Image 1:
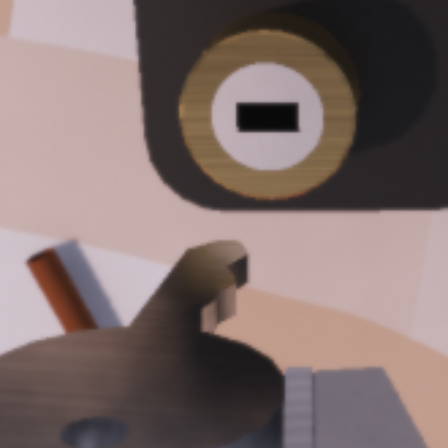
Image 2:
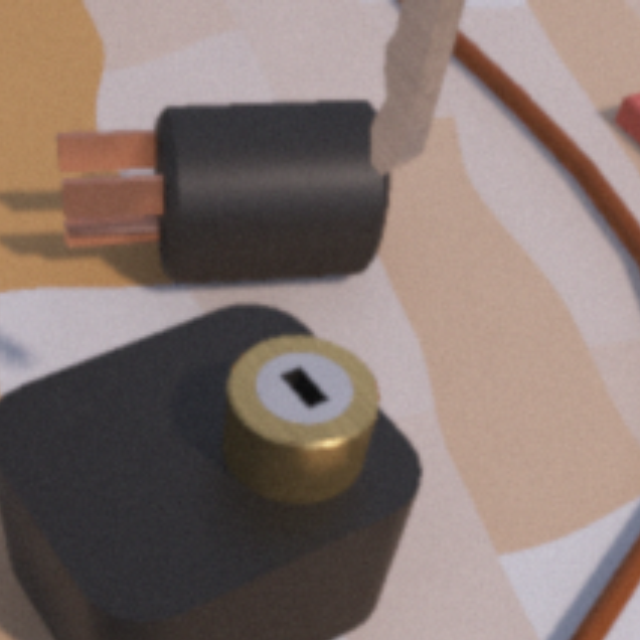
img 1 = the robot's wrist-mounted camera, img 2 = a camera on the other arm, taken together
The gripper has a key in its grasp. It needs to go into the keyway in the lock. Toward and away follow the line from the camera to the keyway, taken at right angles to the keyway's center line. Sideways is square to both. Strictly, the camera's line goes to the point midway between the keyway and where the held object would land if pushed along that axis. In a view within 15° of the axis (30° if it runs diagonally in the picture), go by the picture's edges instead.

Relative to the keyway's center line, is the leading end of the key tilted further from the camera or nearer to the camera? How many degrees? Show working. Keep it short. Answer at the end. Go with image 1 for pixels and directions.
If it were straight, the key would be seen about 23° from end-on
It's seen about 23° from end-on
Its tail end leans 23 - 23 = 0°
Final answer: 0 deg
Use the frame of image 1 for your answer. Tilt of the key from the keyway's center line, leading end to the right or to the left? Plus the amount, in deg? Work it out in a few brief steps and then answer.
Leading end at (229, 254)
30 mm back along its center line: (132, 403)
If it were straight, that would be at (170, 422)
The difference has a component of 42.1 px to the left
At about 15.44 px/mm, that's 42.1 / 15.44 = 2.7 mm
Its tail end leans asin(2.7 / 30) = 5° that way, so its leading end points to the right
Final answer: 5 deg right
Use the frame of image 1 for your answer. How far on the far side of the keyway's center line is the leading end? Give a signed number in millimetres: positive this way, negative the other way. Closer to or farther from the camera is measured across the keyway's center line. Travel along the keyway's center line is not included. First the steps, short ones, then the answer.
Image 1: leading end at (229, 254), keyway at (267, 117)
Image 2: leading end at (387, 165), keyway at (304, 387)
Let g be the gap along the axis, d the offset away from image 1's camera, and s the offset to the right in image 1
s ≈ 1.1 mm
In image 1 it looks 12.6 mm out along the axis: 0.28 g + 0.96 d - 0.01 s = 12.6
In image 2 it looks 22.2 mm out along the axis: 0.73 g + 0.23 d + 0.64 s = 22.2
Solving: g = 27.9 mm, d = 5.0 mm
Final answer: 5.0
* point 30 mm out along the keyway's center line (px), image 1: (232, 209)
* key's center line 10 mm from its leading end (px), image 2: (412, 67)
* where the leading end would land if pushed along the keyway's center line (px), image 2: (340, 377)
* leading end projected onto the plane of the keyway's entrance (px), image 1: (262, 161)
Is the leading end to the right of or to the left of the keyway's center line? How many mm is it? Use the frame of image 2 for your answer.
4.2 mm right
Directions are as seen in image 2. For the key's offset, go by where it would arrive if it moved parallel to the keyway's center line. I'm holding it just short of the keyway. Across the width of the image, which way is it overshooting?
To the right.
